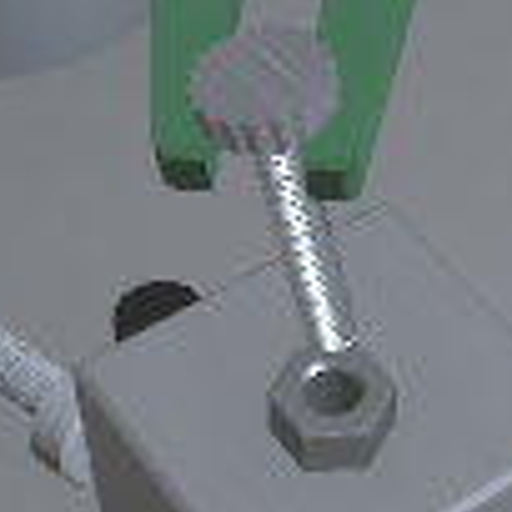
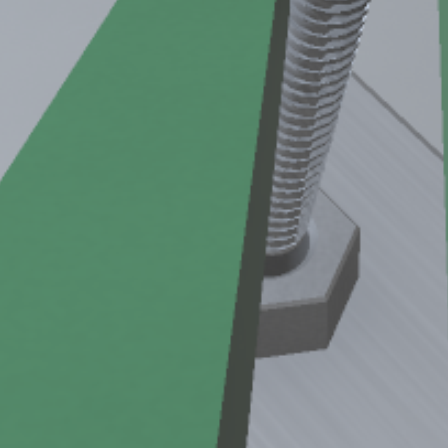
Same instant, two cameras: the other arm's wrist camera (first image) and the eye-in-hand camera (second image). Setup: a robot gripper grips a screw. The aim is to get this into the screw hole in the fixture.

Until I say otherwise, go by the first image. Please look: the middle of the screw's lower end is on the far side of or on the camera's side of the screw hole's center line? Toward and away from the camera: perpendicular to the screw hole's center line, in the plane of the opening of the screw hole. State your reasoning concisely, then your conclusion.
The first image: tip at (332, 333), screw hole at (331, 388)
The second image: tip at (267, 225), screw hole at (268, 237)
Let g be the gap along the axis, d the offset away from the first image's camera, and s the offset to the right in the first image
s ≈ 0.2 mm
In the first image it looks 8.2 mm out along the axis: 0.6 g + 0.8 d = 8.2
In the second image it looks 1.2 mm out along the axis: 0.58 g - 0.82 d - 0.03 s = 1.2
Solving: g = 8.0 mm, d = 4.2 mm
=> Far side
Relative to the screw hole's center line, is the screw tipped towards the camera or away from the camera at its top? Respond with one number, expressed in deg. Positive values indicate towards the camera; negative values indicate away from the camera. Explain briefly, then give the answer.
If it were straight, the screw would be seen about 39° from end-on
It's seen about 40° from end-on
Its top leans 40 - 39 = 1° away from the camera, so its tip points towards the camera
=> -1
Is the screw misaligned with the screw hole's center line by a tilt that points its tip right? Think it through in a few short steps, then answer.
Tip at (332, 333)
50 mm back along its center line: (264, 91)
If it were straight, that would be at (327, 90)
The difference has a component of 63.3 px left
At about 7.77 px/mm, that's 63.3 / 7.77 = 8.1 mm
Its top leans asin(8.1 / 50) = 9° that way, so its tip points right
=> Yes
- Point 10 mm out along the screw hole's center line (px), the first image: (331, 347)
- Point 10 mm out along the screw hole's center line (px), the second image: (266, 179)
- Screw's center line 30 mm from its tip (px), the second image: (317, 27)
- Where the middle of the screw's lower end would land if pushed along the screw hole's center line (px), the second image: (269, 271)
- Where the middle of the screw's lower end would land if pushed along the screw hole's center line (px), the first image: (332, 366)
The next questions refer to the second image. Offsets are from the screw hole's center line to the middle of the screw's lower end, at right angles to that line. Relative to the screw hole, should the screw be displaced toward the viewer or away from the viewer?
Away from the viewer
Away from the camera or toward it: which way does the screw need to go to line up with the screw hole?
away
